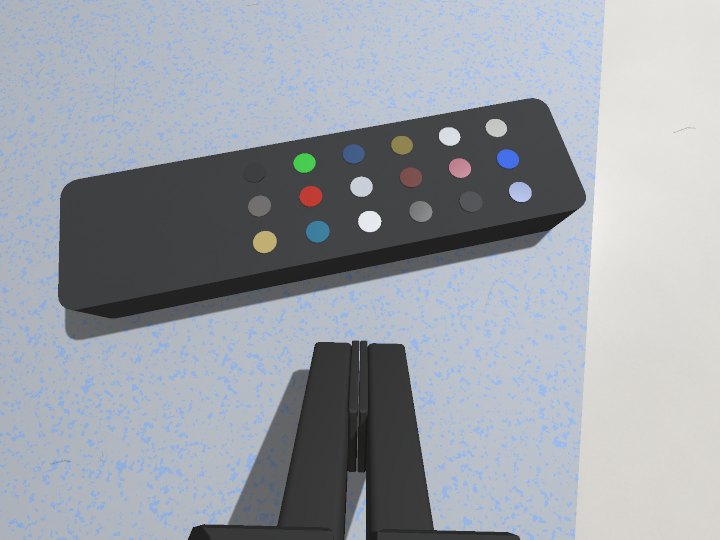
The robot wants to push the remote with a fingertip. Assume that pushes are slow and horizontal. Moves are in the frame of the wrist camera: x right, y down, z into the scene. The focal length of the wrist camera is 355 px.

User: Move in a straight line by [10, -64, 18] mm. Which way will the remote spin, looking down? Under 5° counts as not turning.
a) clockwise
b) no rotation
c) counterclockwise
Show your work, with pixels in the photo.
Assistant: The push goes from [359, 368] to [387, 165].
In the photo, it goes mostly up.
The center of mass is at [326, 206].
The push's line passes right of the center of mass.
Pushing up, right of the center of mass, turns it counterclockwise.
Answer: c
